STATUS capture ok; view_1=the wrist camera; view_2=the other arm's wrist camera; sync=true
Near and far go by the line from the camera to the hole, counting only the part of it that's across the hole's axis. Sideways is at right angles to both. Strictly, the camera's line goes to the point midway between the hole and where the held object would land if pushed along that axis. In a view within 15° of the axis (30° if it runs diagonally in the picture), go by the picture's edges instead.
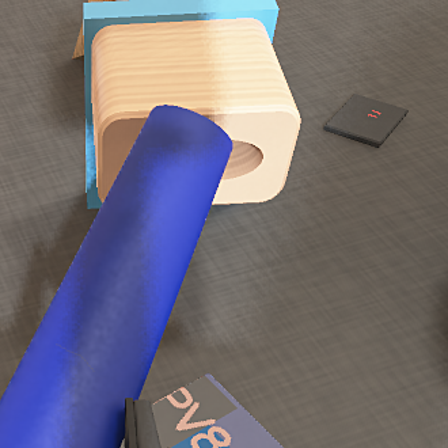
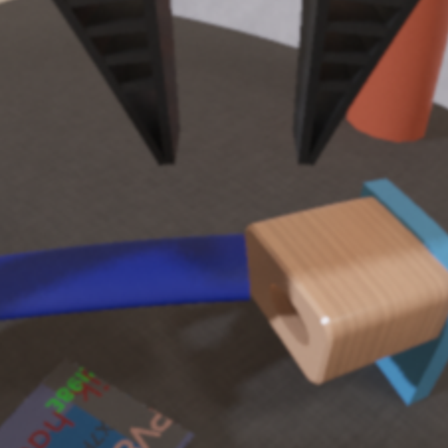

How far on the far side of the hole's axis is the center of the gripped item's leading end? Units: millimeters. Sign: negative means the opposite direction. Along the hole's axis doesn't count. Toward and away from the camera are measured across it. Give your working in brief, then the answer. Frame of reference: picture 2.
Picture 2: leading end at (246, 266), hole at (288, 314)
Picture 1: leading end at (191, 130), hole at (216, 160)
Let g be the gap along the axis, d the offset away from picture 2's camera, and s the offset downward in picture 2
s ≈ -17.7 mm
In picture 2 it looks 6.9 mm out along the axis: 0.92 g + 0.39 d + 0.02 s = 6.9
In picture 1 it looks -3.9 mm across the axis (right is positive): -0.87 d + 0.49 s = -3.9
Solving: g = 10.2 mm, d = -5.5 mm
Answer: -5.5
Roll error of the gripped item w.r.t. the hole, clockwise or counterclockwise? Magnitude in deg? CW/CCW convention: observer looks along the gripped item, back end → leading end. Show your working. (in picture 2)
Across its leading end, its midline runs from (243, 235) to (249, 299)
Matched to the hole, that would run from (243, 242) to (250, 292)
So it's rolled about 18° clockwise
Answer: Clockwise, 18°
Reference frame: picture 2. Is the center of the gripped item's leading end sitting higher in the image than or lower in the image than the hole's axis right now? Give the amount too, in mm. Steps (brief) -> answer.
Leading end at (246, 266), hole at (288, 314)
Gap along the axis ≈ 10.2 mm
Pushed straight in, it lands at (277, 257)
Its miss has a component of 58.1 px toward the top of the picture
Scale that way ≈ 3.28 px/mm
Offset = 58.1 / 3.28 = 17.7 mm
Answer: Higher, 17.7 mm
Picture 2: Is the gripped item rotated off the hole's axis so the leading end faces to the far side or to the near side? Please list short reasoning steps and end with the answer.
If it were straight, the gripped item would be seen about 70° from end-on
It's seen about 85° from end-on
Its back end leans 85 - 70 = 15° to the far side, so its leading end points to the near side
Answer: Near side
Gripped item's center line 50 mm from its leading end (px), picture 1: (132, 263)
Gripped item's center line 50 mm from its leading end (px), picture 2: (75, 278)
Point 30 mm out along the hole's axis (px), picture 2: (198, 345)
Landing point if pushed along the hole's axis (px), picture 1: (186, 107)
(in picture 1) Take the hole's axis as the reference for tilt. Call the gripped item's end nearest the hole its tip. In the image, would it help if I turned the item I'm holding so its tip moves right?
No
